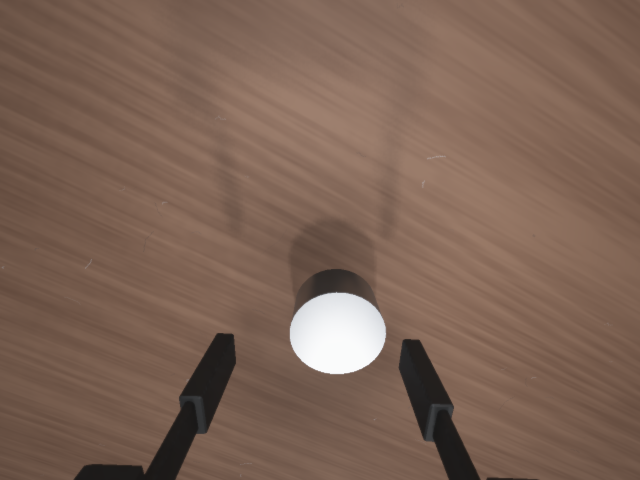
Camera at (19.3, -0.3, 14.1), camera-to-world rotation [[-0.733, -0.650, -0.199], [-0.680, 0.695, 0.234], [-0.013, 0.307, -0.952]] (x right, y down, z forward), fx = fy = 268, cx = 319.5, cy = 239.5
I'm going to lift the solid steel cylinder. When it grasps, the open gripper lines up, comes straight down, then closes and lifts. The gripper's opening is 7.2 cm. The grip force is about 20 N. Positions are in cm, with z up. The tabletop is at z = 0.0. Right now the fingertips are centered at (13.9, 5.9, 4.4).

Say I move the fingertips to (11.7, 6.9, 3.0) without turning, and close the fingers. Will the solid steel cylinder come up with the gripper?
No.

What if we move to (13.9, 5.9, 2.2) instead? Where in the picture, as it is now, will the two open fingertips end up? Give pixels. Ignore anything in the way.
(248, 319) and (387, 323)

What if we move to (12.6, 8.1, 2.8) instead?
(238, 367) and (376, 371)

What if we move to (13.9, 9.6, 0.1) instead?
(220, 336) and (335, 340)

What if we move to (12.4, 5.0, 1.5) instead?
(284, 318) and (416, 322)

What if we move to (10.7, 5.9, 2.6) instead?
(295, 360) and (432, 364)
